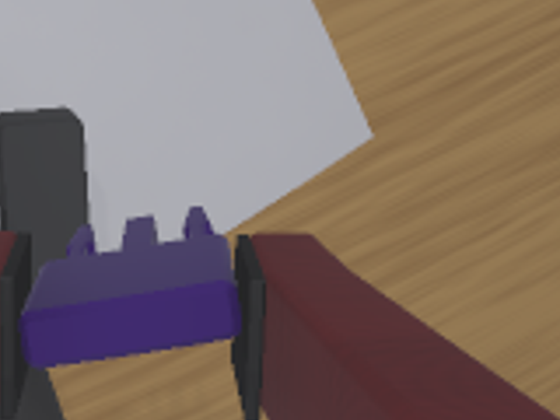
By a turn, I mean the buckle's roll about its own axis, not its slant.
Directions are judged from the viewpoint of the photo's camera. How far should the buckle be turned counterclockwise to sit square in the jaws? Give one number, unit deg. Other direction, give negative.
-11

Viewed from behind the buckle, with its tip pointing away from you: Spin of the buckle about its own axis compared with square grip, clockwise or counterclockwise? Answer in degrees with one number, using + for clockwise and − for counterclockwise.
-11

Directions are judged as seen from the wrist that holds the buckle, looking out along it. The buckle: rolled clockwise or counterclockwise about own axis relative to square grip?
counterclockwise

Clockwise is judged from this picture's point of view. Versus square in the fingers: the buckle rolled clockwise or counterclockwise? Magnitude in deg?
11° counterclockwise

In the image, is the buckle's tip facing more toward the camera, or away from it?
away
